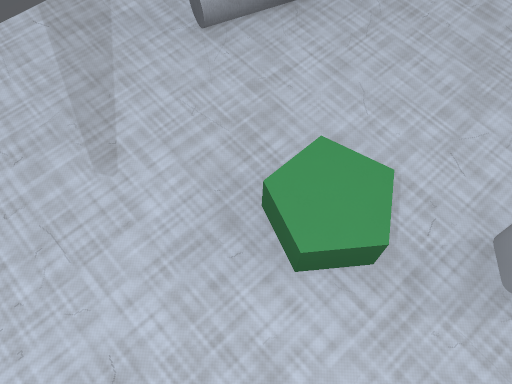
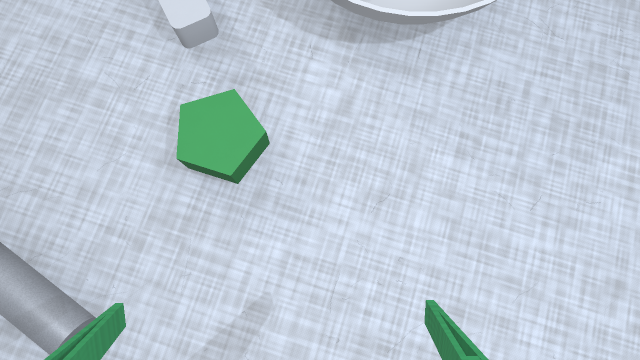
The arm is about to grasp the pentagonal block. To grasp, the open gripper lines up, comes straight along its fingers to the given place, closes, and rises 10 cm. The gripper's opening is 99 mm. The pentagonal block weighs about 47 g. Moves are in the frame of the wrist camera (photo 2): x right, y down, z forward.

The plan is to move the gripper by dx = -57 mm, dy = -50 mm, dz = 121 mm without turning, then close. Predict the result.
It slips out as the fingers close.

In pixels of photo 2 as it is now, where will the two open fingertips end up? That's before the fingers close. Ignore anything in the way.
(129, 169) and (285, 169)
